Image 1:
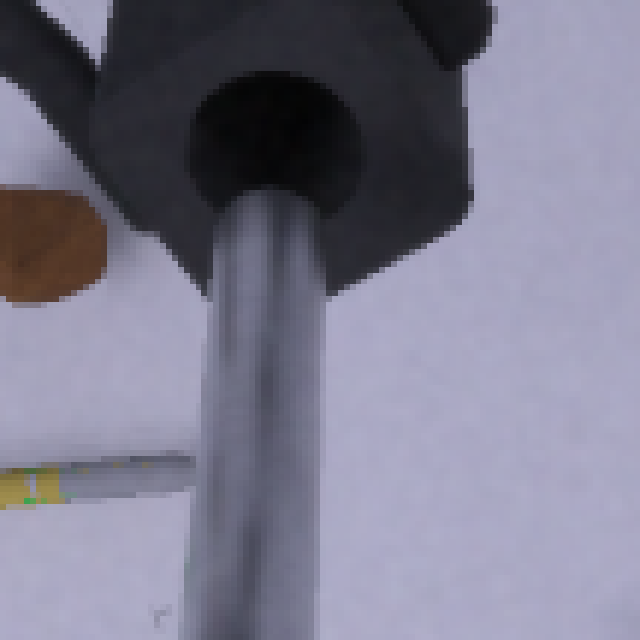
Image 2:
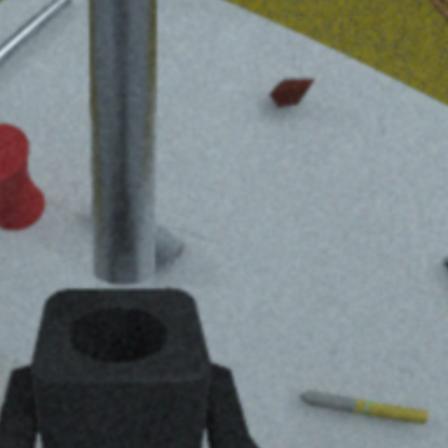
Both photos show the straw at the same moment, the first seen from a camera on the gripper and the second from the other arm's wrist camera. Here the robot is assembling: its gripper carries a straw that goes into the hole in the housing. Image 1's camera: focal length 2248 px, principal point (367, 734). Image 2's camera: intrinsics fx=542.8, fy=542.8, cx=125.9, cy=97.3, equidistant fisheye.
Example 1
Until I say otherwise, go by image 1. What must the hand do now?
It's lined up and straight, so guide it straight in.

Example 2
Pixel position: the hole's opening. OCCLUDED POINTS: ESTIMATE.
(275, 154)

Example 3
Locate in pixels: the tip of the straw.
(271, 237)

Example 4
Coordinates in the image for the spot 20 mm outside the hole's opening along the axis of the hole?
(268, 284)

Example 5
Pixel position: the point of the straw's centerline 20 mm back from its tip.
(263, 379)

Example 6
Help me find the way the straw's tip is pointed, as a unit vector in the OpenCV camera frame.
[0.00, -0.68, 0.73]

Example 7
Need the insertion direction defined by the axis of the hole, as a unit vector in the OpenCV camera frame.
[0.00, -0.69, 0.73]

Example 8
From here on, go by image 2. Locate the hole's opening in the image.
(118, 333)

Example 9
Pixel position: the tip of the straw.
(123, 270)

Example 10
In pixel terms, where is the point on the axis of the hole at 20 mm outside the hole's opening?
(116, 214)

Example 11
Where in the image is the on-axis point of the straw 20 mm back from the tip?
(123, 138)

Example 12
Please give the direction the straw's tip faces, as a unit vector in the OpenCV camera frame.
[0.00, 0.98, 0.18]

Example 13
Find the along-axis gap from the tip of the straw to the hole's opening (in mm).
10.5

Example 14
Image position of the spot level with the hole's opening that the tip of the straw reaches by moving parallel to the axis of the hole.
(124, 328)

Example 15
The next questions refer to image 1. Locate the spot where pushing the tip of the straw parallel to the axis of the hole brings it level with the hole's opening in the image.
(275, 171)

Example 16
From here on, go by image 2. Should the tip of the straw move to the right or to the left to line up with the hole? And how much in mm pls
0.9 mm left

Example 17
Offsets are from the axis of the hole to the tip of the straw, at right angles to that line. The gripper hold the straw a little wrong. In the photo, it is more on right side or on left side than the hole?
Right side
